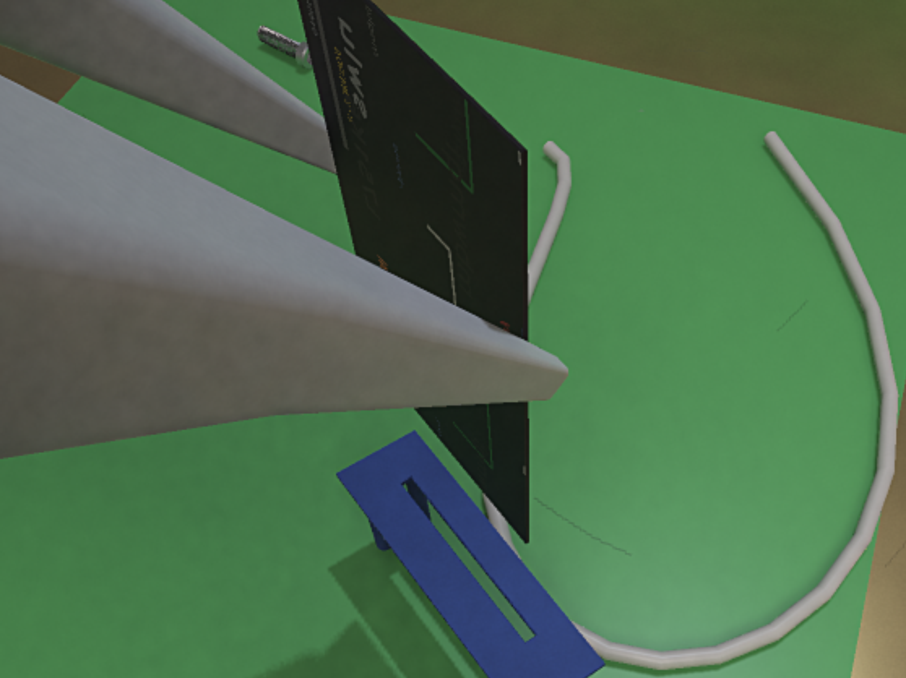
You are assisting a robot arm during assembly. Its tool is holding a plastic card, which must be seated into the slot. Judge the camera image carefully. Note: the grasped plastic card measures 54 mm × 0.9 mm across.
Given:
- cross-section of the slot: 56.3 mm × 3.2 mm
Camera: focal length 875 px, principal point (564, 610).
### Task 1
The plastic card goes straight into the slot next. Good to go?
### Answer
Yes. It's lined up and straight, so slide it straight in.
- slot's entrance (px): (465, 555)
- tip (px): (452, 452)
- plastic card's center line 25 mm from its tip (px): (440, 370)
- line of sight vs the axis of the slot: 30°
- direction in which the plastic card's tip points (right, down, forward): [-0.03, 0.43, 0.90]
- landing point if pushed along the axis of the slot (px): (466, 555)
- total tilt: 0°
